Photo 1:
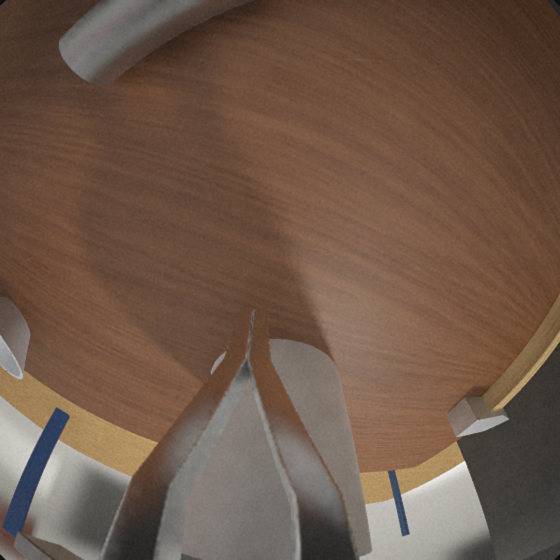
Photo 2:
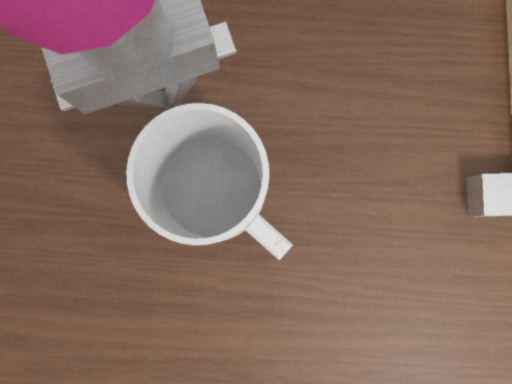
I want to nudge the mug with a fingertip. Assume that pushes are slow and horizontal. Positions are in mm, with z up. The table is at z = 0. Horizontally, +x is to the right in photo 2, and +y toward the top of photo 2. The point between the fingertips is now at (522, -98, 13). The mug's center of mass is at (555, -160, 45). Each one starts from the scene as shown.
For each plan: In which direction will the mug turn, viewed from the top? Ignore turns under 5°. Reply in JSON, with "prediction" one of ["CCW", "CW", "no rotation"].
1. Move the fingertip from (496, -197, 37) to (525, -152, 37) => {"prediction": "CW"}
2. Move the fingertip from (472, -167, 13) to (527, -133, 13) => {"prediction": "CW"}
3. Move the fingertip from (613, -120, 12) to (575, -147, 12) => {"prediction": "no rotation"}
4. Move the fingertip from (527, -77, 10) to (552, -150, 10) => {"prediction": "no rotation"}
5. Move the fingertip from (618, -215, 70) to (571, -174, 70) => {"prediction": "no rotation"}
